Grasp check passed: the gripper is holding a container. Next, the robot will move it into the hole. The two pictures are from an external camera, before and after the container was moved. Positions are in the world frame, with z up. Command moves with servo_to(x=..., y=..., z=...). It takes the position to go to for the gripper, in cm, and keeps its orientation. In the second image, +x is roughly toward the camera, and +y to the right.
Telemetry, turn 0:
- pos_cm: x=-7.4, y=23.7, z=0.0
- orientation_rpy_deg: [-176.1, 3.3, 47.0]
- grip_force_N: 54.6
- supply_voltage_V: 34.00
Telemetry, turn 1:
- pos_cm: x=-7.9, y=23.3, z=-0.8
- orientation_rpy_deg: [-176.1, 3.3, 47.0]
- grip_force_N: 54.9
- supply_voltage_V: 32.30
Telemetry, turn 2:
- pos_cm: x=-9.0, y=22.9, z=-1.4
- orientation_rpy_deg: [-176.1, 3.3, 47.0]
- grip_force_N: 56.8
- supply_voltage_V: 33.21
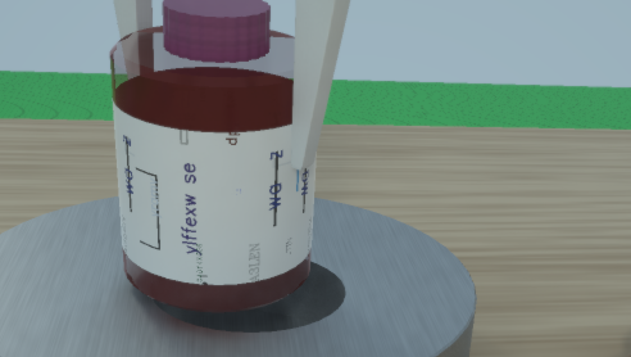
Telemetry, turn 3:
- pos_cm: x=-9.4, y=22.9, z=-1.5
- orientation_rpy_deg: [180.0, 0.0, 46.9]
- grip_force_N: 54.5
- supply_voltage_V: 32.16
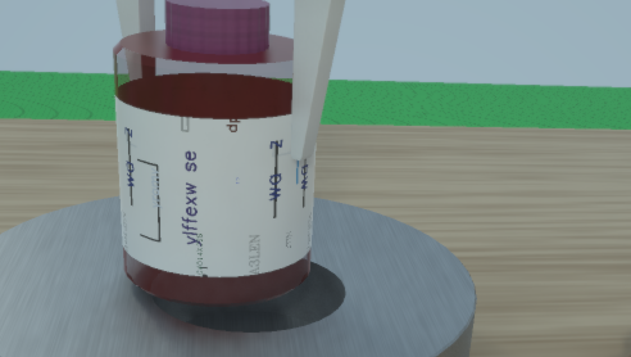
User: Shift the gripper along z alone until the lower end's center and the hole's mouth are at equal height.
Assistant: servo_to(x=-9.4, y=22.9, z=-1.7)
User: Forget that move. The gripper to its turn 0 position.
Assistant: servo_to(x=-7.4, y=23.7, z=0.0)
